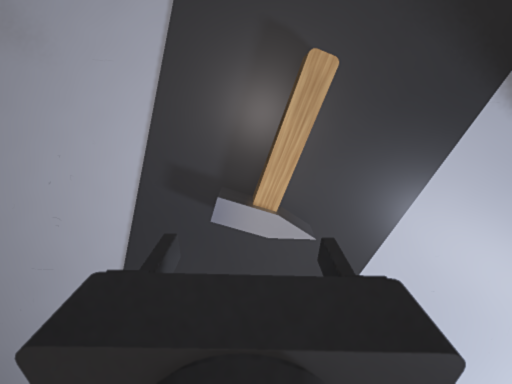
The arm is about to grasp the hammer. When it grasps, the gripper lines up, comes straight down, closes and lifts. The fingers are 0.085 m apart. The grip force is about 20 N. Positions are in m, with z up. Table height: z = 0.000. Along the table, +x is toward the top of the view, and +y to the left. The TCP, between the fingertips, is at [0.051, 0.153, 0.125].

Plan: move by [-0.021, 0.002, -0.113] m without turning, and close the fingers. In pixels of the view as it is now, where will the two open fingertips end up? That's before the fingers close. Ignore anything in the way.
[212, 198] and [287, 200]

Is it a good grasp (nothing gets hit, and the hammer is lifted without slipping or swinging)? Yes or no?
Yes
